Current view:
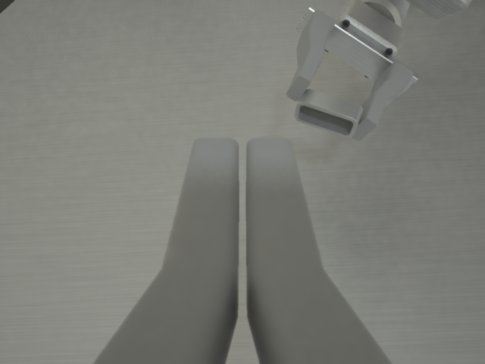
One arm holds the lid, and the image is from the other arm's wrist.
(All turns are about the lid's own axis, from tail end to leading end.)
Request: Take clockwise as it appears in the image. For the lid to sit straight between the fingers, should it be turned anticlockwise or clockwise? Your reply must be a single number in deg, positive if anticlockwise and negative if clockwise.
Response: -19

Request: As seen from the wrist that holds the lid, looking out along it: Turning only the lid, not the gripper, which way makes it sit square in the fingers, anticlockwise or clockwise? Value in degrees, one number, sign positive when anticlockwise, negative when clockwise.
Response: 19

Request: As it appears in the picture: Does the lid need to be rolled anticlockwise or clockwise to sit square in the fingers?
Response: clockwise
